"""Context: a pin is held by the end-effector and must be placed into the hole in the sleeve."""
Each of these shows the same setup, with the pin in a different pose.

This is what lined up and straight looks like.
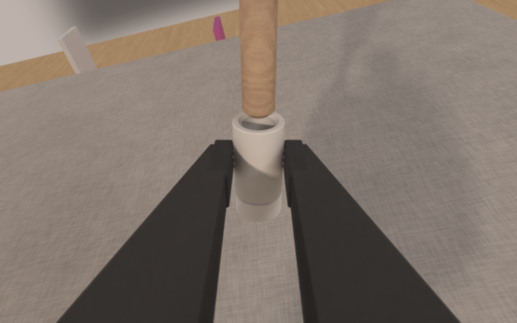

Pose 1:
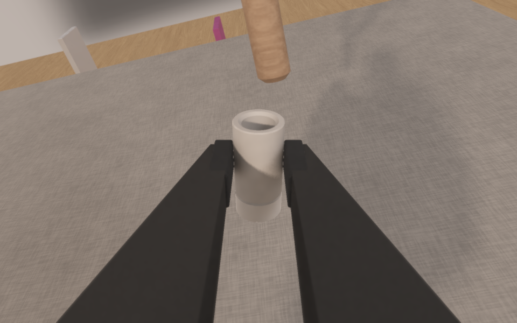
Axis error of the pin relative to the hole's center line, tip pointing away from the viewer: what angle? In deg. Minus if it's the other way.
-7
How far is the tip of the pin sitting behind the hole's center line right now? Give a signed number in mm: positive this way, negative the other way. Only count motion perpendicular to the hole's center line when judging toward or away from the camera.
4.5
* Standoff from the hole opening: 14.3 mm

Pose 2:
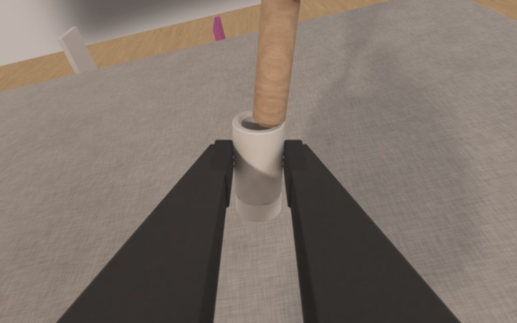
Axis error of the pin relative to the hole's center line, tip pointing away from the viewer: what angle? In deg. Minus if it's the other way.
-4
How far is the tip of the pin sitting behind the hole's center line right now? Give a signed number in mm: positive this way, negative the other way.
-2.9
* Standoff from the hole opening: 0.6 mm

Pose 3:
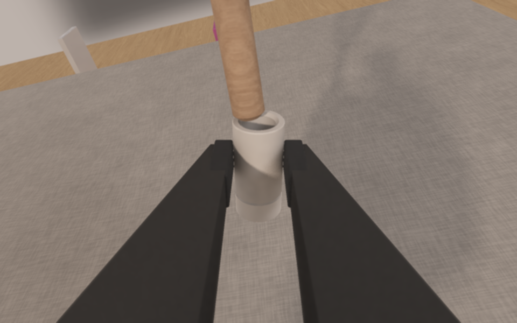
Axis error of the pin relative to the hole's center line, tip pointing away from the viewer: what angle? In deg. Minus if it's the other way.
-4
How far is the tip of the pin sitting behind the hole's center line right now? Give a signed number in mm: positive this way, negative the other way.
0.1
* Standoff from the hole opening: 1.6 mm

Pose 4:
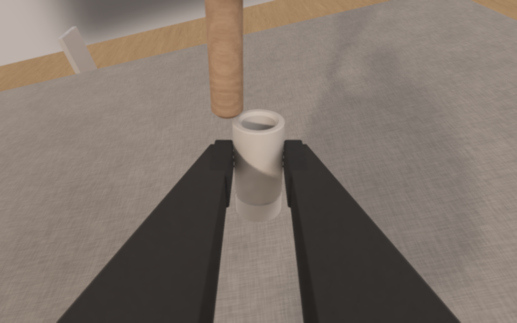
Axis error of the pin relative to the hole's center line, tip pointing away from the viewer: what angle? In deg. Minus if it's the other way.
2
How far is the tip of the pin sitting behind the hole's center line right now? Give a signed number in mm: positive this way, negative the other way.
3.8
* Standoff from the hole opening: 1.1 mm

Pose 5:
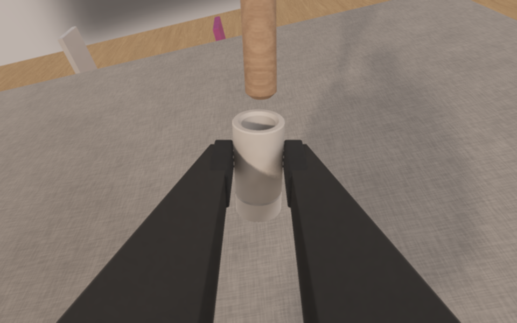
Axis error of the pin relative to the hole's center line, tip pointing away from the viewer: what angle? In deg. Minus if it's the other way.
-3
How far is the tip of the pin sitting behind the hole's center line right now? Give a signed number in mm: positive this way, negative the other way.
8.7
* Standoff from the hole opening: 6.0 mm

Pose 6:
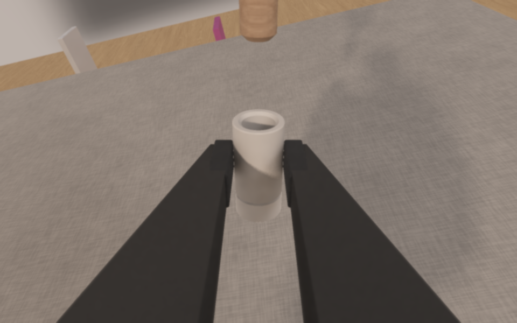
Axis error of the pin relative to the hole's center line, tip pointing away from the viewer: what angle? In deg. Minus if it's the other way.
0
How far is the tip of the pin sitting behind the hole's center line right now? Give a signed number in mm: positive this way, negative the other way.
-0.1
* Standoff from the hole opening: 29.9 mm

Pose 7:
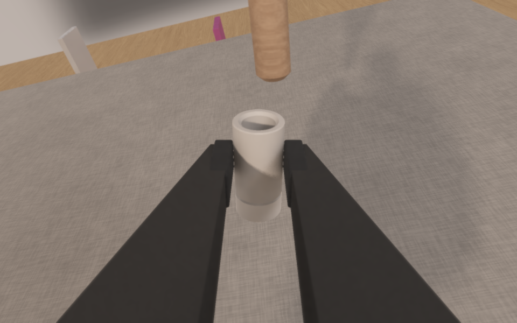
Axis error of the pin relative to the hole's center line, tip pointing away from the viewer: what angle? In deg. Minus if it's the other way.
0
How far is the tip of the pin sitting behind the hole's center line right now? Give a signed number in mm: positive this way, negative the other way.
-0.4
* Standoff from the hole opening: 16.9 mm
